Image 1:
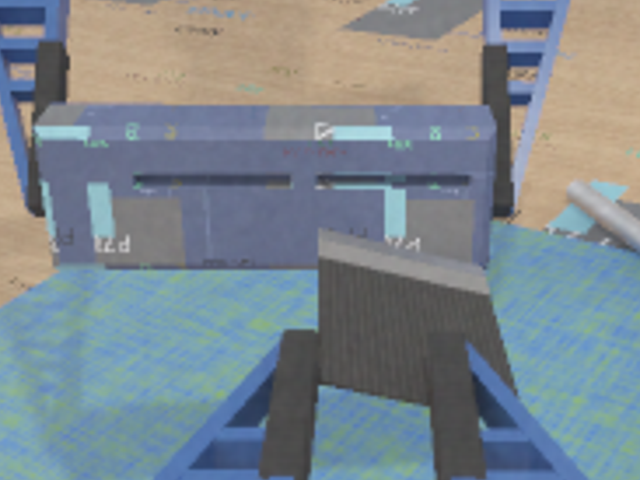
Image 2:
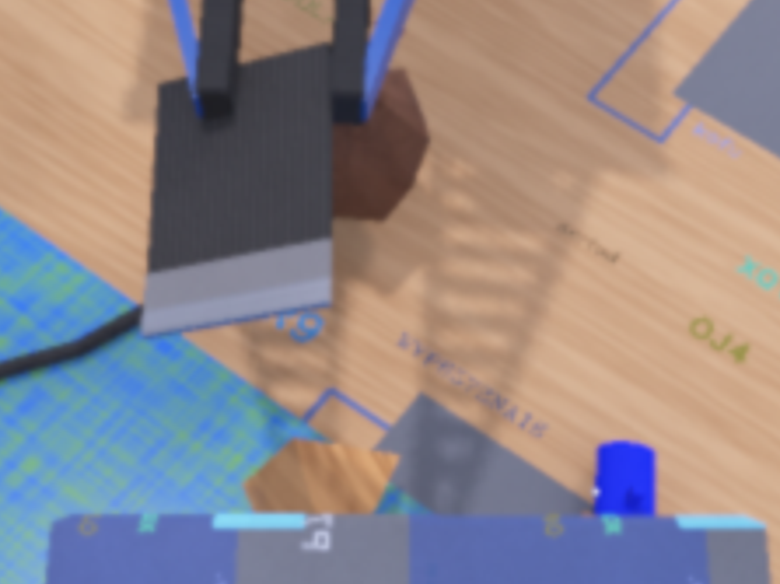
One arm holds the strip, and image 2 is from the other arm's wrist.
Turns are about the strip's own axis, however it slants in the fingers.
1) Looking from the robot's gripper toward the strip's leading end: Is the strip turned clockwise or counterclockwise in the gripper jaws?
clockwise

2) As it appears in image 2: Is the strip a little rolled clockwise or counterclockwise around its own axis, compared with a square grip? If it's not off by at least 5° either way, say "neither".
counterclockwise
